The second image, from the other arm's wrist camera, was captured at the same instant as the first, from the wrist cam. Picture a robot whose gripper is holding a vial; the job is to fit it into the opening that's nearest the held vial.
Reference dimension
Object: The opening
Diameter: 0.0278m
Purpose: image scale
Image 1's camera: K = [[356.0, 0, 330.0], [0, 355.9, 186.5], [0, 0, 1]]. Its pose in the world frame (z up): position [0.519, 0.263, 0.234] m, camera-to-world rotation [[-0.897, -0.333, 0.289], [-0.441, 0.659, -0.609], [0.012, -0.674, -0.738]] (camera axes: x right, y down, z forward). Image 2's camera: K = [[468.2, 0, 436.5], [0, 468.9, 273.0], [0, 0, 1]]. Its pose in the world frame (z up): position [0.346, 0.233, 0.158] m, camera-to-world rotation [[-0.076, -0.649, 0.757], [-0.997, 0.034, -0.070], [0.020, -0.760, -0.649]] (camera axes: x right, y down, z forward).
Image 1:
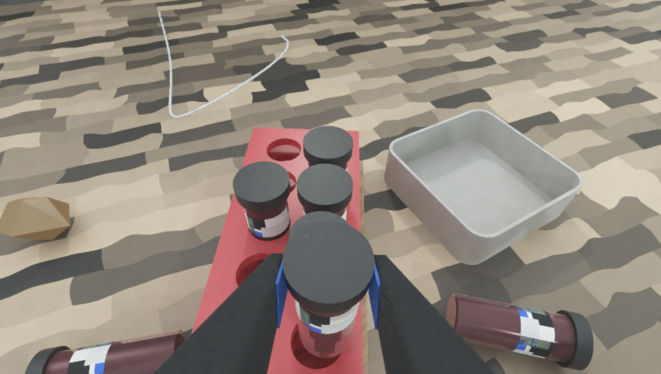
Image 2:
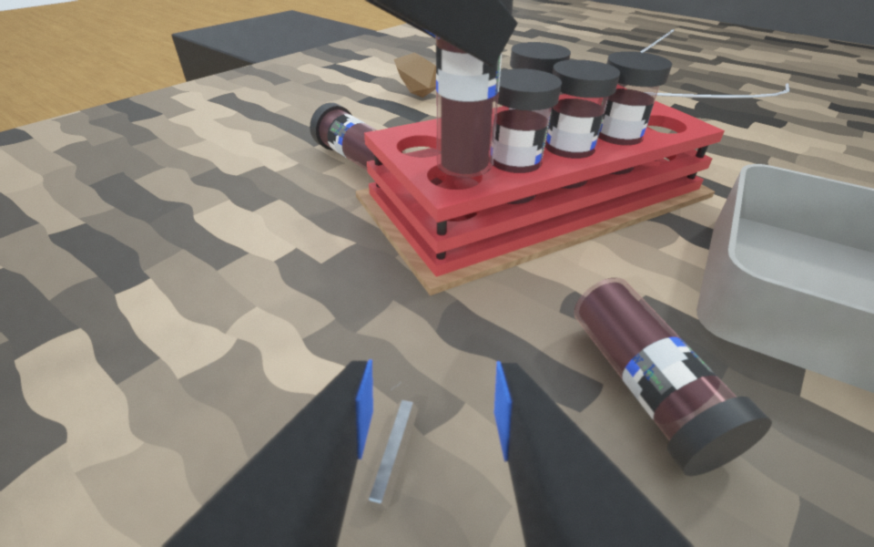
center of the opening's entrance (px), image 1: (317, 340)
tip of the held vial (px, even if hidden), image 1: (325, 330)
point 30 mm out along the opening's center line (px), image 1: (316, 316)
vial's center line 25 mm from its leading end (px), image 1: (326, 311)
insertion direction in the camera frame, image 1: [-0.01, 0.67, 0.74]
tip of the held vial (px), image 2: (464, 164)
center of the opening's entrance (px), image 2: (454, 175)
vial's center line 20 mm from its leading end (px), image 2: (466, 125)
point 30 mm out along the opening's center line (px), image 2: (457, 116)
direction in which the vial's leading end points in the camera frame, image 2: [0.01, 0.74, 0.67]
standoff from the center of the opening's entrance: 7.2 mm
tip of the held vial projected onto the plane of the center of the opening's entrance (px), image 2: (463, 178)
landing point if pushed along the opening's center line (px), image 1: (325, 335)
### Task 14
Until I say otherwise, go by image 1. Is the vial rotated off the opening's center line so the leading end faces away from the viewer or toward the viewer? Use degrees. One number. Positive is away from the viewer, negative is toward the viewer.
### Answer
+2
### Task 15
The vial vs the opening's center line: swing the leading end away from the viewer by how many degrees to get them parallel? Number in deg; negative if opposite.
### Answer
-2
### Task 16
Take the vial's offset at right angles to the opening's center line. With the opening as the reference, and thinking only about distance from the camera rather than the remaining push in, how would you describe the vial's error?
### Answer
Further from the camera than the target
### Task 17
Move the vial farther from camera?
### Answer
No
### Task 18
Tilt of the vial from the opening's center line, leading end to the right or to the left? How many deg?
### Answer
1 degree left
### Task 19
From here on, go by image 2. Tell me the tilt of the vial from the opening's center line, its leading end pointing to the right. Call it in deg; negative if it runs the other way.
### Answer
+1
